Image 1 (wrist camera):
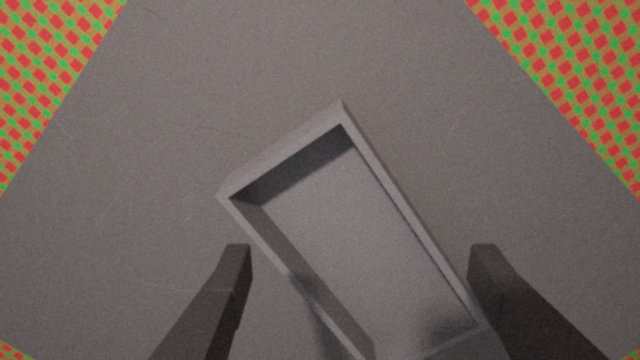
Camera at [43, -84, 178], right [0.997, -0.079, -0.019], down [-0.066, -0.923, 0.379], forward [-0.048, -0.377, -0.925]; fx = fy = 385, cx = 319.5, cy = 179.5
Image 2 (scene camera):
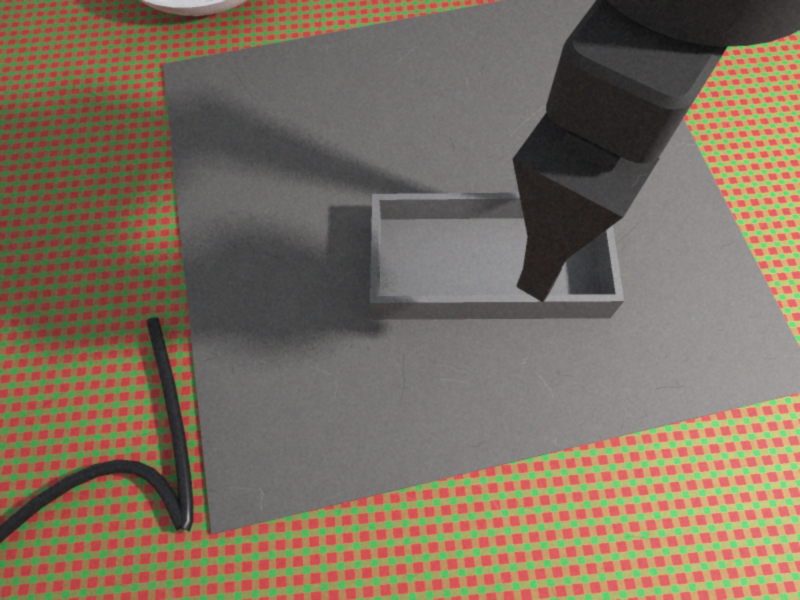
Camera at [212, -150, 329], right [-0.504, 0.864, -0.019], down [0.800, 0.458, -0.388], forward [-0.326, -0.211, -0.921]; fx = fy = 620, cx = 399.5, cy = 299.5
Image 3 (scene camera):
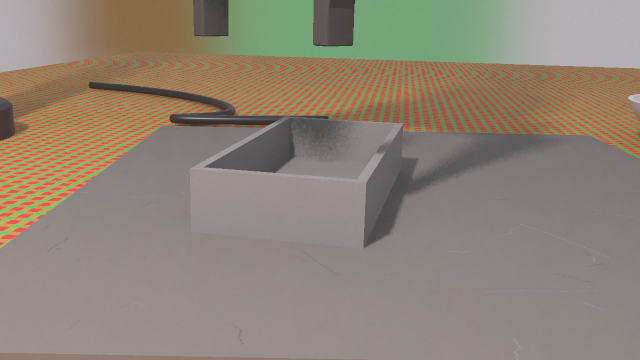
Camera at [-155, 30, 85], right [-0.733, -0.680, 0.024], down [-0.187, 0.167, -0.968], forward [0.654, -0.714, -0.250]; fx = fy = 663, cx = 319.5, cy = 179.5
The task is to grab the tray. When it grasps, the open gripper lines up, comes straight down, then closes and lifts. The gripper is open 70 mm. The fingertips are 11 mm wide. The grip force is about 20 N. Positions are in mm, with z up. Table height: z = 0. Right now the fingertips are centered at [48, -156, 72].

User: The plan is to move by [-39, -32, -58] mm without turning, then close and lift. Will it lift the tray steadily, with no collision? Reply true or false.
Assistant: true
